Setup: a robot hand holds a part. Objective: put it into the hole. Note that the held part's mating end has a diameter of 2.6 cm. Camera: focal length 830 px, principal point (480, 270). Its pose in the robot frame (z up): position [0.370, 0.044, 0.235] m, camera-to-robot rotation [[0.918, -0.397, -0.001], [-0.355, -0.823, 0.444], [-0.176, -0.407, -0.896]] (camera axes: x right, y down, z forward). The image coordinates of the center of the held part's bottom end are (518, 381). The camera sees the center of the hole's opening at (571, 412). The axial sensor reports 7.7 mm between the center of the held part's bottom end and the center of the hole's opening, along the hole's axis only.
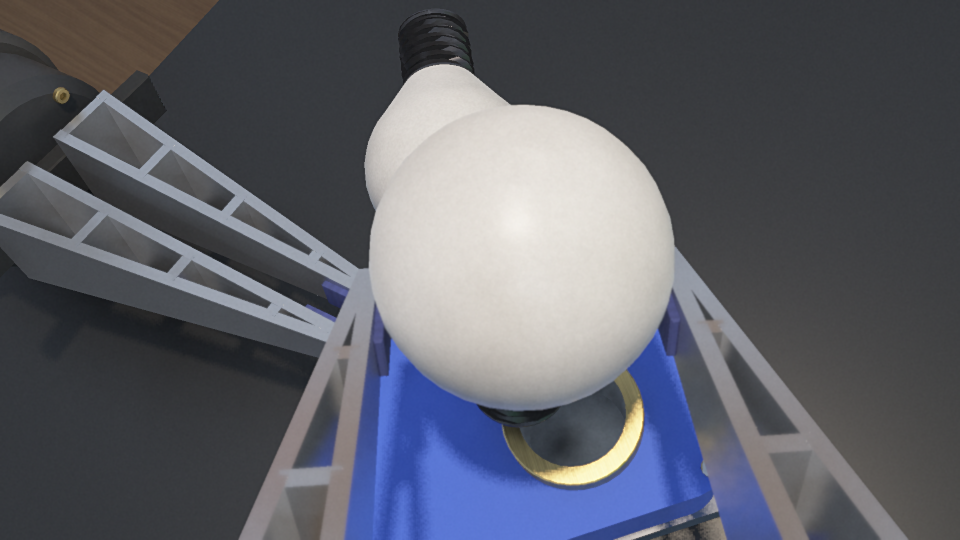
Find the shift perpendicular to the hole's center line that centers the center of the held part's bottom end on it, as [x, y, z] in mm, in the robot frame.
[9.1, -10.6, 0.0]
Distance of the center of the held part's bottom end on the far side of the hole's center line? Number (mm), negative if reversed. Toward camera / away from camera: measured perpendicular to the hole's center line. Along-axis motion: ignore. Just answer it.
10
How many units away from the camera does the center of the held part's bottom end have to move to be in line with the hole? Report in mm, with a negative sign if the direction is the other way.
-10
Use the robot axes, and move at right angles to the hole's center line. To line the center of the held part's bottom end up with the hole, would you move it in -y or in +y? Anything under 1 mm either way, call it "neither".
-y
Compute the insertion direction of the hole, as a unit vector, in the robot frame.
[0.00, 0.00, -1.00]
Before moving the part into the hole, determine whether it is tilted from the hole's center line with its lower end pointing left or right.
Left
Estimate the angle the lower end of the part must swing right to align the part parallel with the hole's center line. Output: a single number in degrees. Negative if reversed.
10
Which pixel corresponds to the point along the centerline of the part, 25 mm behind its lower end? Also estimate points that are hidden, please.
(519, 337)
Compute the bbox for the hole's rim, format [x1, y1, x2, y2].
[518, 360, 625, 466]
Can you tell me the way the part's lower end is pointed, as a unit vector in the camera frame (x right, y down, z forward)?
[0.03, 0.51, 0.86]
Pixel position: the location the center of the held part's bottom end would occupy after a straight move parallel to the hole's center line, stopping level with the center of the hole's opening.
(522, 389)
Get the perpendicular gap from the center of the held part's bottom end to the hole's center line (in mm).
14
